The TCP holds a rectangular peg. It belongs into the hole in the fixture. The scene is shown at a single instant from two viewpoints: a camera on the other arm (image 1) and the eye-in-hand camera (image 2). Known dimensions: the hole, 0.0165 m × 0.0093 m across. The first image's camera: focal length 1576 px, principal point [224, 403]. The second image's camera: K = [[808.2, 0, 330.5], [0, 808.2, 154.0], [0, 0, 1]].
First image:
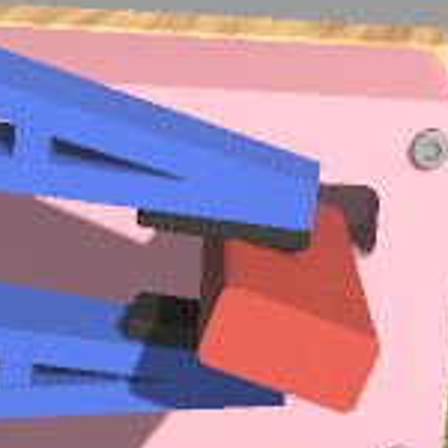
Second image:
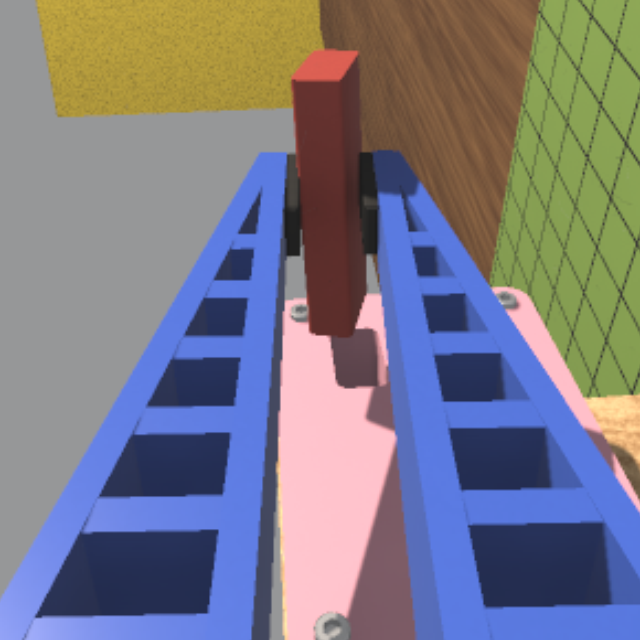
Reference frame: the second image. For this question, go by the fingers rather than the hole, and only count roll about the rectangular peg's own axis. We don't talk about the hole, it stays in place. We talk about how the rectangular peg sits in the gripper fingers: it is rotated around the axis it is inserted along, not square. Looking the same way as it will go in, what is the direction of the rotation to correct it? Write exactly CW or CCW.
CCW
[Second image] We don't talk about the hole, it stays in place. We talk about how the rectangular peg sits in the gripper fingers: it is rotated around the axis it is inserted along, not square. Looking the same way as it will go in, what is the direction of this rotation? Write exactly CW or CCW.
CW
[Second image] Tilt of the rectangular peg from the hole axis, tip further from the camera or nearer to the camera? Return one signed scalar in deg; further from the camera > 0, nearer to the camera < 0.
-0.9
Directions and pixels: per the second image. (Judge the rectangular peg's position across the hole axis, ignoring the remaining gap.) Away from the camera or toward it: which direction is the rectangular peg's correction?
Away from the camera.
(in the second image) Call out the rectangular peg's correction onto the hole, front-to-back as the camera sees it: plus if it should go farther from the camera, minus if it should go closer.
+5 mm
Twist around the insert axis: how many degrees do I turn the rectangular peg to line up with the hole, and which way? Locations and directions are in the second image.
18.2°, counterclockwise
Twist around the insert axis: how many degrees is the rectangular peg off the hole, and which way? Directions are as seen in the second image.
18.2°, clockwise
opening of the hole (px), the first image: [308, 220]
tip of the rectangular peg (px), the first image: [273, 220]
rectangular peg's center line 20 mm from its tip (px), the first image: [279, 271]
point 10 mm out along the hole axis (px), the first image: [311, 245]
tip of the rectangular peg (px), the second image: [339, 310]
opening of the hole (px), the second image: [358, 356]
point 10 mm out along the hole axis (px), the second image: [358, 311]
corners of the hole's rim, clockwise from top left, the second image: [328, 330], [376, 327], [390, 385], [337, 389]
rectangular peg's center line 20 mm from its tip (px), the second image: [333, 206]
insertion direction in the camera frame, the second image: [0.01, 0.91, 0.42]
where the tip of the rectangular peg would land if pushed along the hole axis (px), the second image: [339, 374]
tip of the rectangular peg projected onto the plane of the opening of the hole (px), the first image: [272, 186]
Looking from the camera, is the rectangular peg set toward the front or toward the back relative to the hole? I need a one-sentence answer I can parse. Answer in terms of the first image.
It is set toward the front.
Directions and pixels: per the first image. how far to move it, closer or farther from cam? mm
farther, 4 mm
